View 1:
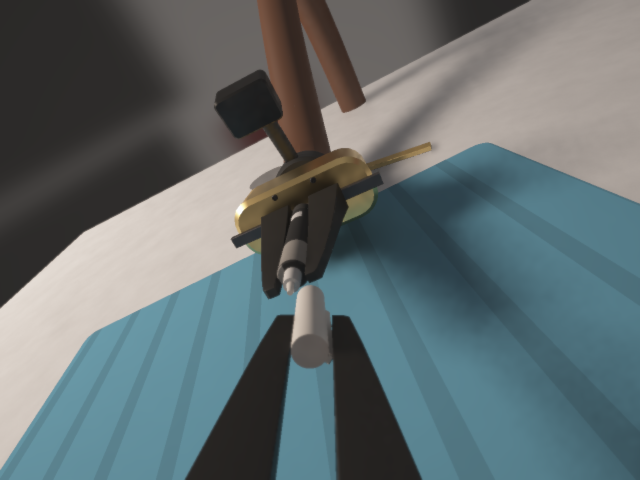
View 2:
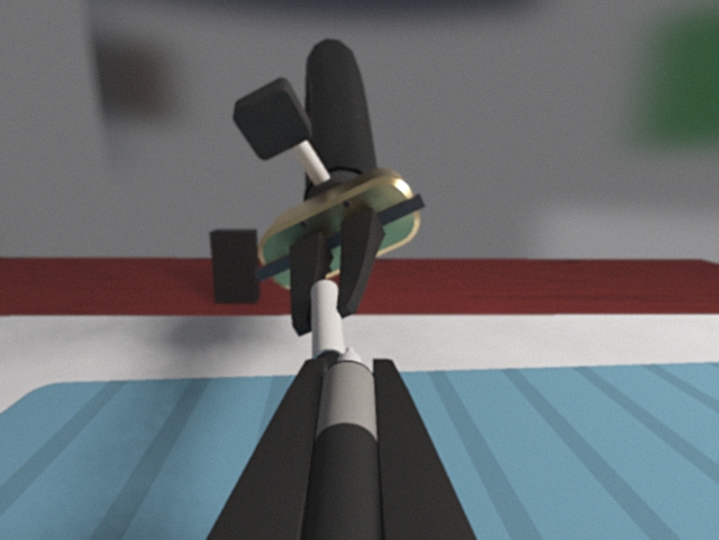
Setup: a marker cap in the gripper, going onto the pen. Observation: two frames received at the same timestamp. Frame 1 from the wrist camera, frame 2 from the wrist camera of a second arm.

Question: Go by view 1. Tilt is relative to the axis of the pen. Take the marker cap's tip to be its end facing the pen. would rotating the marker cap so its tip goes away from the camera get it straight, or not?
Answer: no
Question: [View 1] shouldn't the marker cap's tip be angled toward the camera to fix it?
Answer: yes
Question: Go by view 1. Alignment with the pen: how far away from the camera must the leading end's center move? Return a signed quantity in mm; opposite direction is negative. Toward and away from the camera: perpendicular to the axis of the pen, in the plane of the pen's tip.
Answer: -0.6
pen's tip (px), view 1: (289, 292)
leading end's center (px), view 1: (310, 297)
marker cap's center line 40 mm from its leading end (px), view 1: (310, 340)
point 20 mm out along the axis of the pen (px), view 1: (285, 318)
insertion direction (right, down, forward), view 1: [0.01, -0.38, 0.92]
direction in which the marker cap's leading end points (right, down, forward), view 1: [-0.02, -0.21, 0.98]
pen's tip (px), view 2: (349, 350)
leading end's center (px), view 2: (328, 361)
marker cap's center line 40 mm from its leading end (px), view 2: (325, 300)
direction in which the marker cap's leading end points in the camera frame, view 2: [0.11, 0.51, -0.85]
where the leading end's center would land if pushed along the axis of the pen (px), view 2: (328, 363)
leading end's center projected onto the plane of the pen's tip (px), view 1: (310, 296)
